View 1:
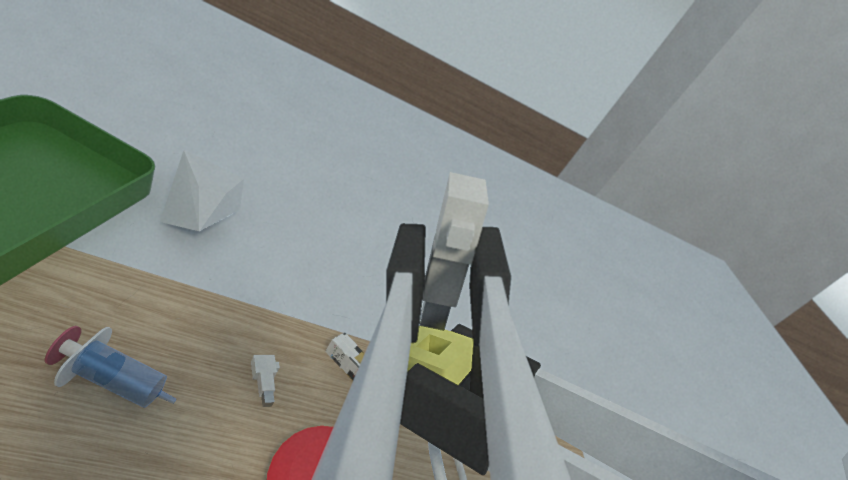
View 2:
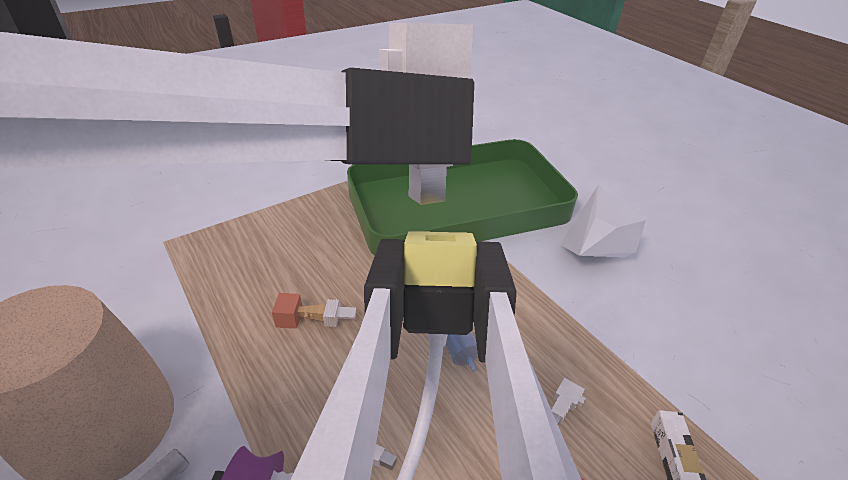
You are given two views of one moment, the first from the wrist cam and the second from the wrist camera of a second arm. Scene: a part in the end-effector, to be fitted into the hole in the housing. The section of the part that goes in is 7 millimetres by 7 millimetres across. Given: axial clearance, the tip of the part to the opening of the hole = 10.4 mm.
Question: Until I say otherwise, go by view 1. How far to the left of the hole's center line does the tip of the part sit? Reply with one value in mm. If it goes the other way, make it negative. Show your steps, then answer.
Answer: Tip at x=432, y=321, hole at x=434, y=344
Gap along the axis ≈ 10.4 mm
Pushed straight in, it lands at x=431, y=352
Its miss has a component of 2.3 px to the left
Scale that way ≈ 3.4 px/mm
Offset = 2.3 / 3.4 = 0.7 mm
Answer: 0.7
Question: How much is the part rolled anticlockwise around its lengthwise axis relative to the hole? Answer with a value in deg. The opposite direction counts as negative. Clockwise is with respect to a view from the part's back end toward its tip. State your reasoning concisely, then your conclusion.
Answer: Across its tip, its midline runs from x=420, y=318 to x=444, y=323
Matched to the hole, that would run from x=422, y=315 to x=443, y=327
So it's rolled about 28° anticlockwise
Answer: 28
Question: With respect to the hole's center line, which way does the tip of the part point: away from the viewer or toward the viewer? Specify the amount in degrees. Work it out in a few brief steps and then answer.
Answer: If it were straight, the part would be seen about 59° from end-on
It's seen about 54° from end-on
Its back end leans 59 - 54 = 5° toward the viewer, so its tip points away from the viewer
Answer: Away, 5 degrees
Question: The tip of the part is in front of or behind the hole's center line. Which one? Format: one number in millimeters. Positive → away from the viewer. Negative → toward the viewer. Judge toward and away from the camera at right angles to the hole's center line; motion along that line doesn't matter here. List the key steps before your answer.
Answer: View 1: tip at x=432, y=321, hole at x=434, y=344
View 2: tip at x=426, y=199, hole at x=440, y=238
Let g be the gap along the axis, d the offset away from view 1's camera, and s the offset to the right in view 1
s ≈ -0.7 mm
In view 1 it looks 6.3 mm out along the axis: 0.83 g + 0.56 d = 6.3
In view 2 it looks -3.8 mm across the axis (right is positive): 0.87 d + 0.5 s = -3.8
Solving: g = 10.3 mm, d = -4.0 mm
Answer: -4.0
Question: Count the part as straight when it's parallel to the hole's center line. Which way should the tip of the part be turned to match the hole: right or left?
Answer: Right
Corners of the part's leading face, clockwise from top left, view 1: x=421, y=311, x=445, y=316, x=444, y=331, x=419, y=326
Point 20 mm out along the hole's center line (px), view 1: x=436, y=284
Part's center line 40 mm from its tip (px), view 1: x=466, y=191
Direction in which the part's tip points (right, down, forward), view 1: [-0.20, 0.86, 0.47]
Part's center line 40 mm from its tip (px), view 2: x=430, y=29
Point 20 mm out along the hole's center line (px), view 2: x=442, y=161
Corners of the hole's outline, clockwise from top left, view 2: x=425, y=234, x=455, y=235, x=456, y=241, x=424, y=240
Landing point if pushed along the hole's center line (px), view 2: x=425, y=238
